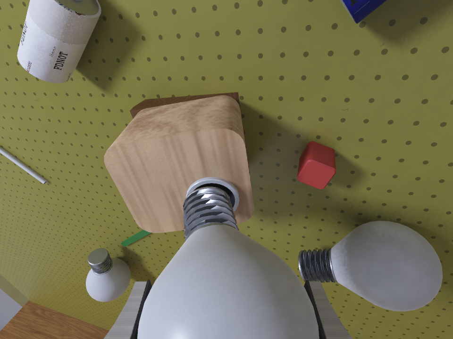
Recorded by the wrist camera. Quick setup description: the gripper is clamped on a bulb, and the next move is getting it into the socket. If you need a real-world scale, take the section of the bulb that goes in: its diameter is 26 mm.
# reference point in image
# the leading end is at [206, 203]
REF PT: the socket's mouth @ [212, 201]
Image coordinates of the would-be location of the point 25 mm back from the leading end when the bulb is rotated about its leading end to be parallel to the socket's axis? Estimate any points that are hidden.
[202, 240]
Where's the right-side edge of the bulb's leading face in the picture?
[227, 201]
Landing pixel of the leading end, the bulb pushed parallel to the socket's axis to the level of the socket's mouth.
[207, 191]
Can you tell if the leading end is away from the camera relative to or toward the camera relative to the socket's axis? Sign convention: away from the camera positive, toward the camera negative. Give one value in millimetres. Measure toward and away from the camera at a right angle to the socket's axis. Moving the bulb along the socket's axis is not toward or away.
-6.9
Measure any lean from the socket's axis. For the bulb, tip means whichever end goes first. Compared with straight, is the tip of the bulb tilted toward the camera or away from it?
The tip is tilted 3° toward the camera.
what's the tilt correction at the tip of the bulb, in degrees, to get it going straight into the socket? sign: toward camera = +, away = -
-3°
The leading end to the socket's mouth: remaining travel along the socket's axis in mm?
9.9 mm
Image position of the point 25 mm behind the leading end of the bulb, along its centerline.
[213, 241]
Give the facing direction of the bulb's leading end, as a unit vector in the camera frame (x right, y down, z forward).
[-0.19, -0.60, 0.78]
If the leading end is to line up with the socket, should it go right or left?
Right
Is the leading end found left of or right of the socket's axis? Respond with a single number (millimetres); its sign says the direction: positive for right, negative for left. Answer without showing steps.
-3.2
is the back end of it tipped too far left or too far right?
right
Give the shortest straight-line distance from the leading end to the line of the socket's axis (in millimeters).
7.6
